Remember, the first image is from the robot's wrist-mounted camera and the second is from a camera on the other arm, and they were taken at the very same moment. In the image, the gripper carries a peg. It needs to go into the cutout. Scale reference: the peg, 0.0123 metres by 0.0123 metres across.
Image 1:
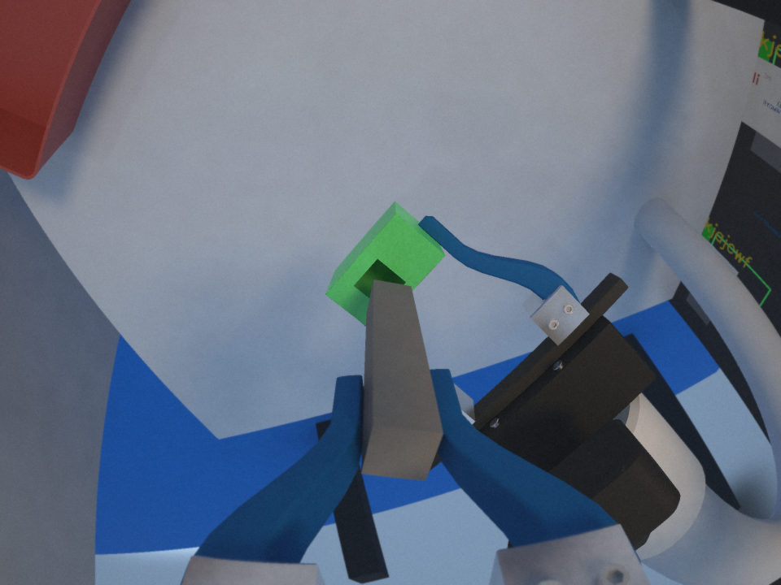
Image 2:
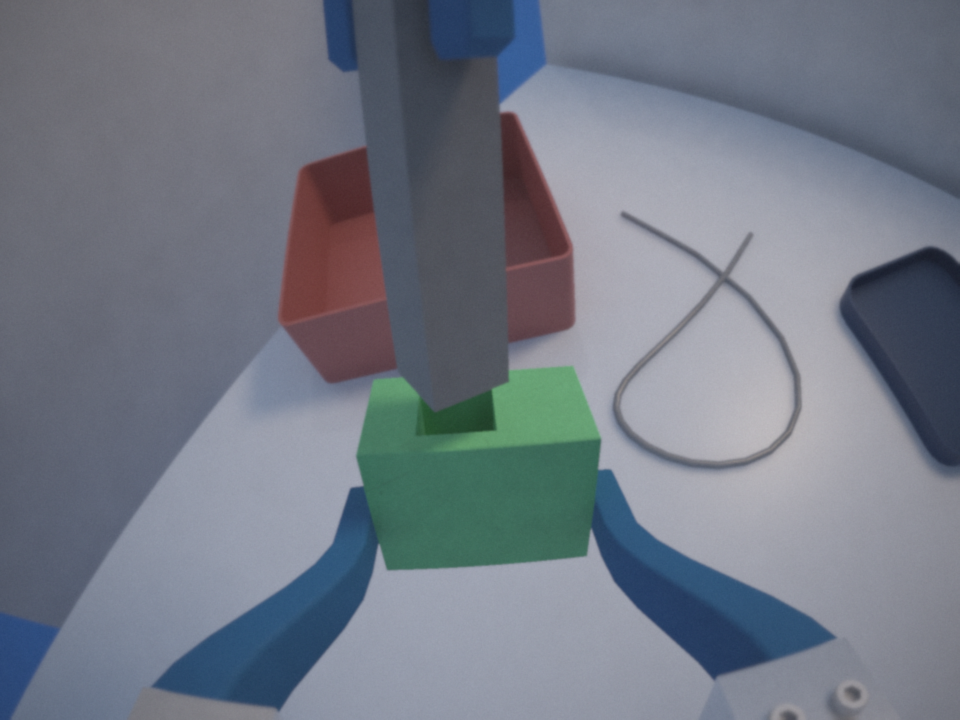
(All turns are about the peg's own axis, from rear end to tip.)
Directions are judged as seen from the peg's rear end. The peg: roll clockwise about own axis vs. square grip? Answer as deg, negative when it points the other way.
+15
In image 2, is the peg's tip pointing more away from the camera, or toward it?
Away
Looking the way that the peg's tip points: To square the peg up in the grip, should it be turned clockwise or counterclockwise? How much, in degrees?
Counterclockwise, 15°
